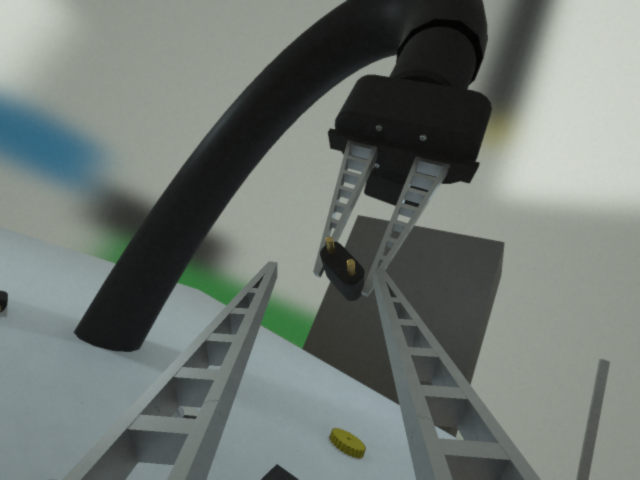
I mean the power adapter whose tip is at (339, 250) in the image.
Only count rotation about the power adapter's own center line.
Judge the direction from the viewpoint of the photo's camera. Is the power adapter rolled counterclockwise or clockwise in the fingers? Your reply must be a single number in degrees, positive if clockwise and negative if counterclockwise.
27
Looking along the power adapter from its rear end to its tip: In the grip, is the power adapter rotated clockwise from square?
No
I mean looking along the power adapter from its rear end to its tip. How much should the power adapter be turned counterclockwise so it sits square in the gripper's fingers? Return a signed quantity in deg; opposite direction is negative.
-27
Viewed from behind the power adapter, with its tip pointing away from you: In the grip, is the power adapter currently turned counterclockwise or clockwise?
Counterclockwise
